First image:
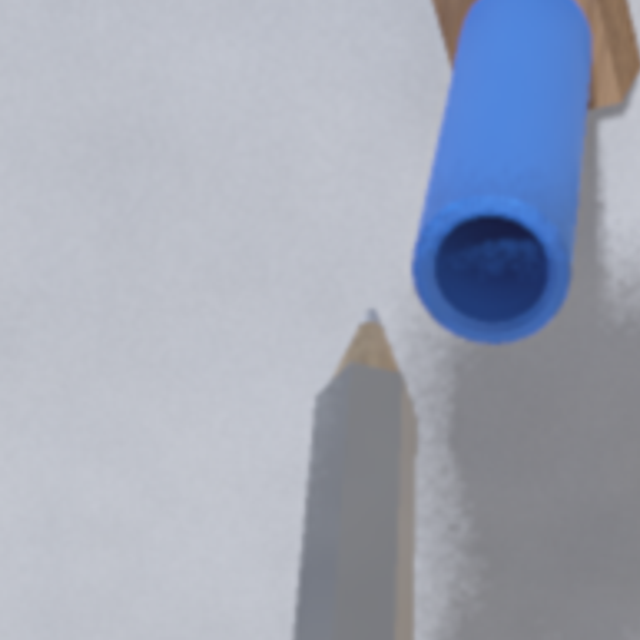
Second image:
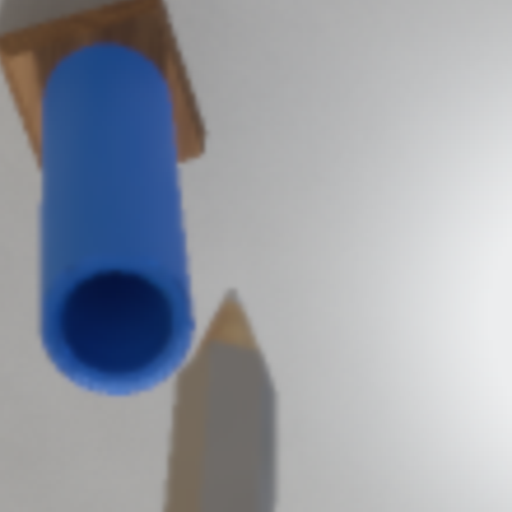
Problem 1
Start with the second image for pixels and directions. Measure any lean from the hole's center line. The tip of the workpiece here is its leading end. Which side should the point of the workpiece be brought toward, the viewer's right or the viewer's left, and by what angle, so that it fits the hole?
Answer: The viewer's left, 5°

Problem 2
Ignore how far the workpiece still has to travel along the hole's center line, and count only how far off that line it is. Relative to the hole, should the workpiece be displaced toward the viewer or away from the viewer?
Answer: Away from the viewer

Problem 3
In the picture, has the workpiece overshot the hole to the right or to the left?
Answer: It has overshot to the right.

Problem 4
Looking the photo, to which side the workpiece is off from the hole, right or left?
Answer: Right

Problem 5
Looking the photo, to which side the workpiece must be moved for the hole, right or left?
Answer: Left
